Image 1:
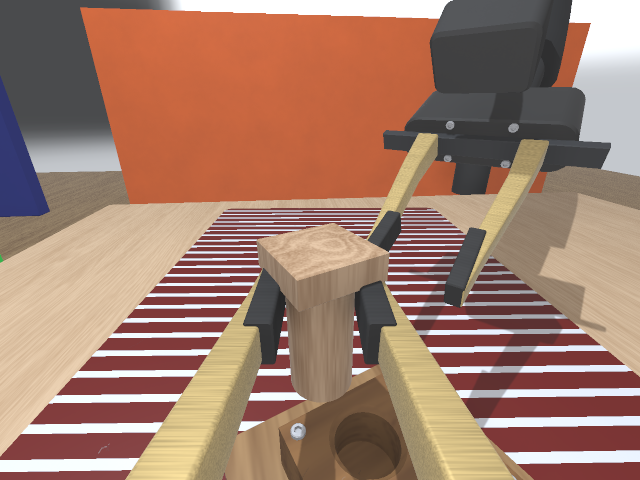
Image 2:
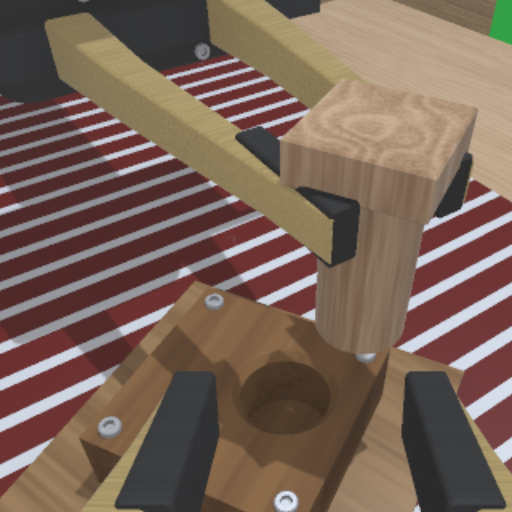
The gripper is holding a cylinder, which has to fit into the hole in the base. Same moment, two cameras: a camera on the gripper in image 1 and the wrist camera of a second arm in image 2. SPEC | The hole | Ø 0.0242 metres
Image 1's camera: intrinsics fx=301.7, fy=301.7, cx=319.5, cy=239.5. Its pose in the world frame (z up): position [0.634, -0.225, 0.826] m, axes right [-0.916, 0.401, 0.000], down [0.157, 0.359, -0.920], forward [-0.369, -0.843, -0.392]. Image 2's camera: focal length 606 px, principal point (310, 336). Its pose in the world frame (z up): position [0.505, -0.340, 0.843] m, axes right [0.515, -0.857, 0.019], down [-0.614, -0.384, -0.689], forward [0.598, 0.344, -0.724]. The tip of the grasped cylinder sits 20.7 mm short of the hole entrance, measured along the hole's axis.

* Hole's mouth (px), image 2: (285, 390)
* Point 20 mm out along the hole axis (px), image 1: (371, 399)

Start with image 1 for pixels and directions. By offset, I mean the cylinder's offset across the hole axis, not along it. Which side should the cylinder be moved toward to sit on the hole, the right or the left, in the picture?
right
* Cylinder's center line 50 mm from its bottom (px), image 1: (319, 254)
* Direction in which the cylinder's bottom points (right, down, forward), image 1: [0.01, 0.92, 0.39]

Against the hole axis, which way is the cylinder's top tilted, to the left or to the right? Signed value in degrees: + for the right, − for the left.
-1
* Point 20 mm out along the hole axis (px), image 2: (284, 338)

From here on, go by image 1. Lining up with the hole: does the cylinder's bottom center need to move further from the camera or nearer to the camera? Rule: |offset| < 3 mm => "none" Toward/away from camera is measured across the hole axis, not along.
Nearer

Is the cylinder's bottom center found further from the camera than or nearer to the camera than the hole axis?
Further
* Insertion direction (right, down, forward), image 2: [-0.02, 0.69, 0.72]
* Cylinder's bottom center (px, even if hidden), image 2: (358, 327)
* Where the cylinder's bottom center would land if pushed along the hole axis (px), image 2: (352, 380)
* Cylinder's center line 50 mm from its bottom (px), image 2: (382, 138)
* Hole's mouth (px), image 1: (367, 438)
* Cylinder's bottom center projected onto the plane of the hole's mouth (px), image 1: (321, 419)
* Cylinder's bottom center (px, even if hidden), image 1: (321, 379)
